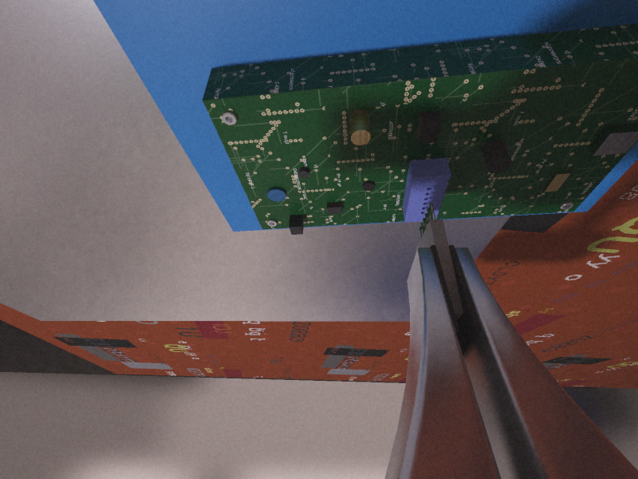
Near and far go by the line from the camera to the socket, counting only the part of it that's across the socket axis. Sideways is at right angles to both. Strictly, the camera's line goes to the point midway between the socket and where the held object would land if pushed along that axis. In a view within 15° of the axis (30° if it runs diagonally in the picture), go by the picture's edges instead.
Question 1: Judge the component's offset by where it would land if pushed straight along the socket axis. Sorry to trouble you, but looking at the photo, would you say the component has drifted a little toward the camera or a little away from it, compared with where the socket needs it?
toward
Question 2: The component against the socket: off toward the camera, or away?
toward the camera
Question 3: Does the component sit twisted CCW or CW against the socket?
It sits twisted 5° CW.
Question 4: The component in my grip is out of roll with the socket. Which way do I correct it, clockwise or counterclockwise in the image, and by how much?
Counterclockwise, by 5°.
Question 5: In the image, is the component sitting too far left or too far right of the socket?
Left
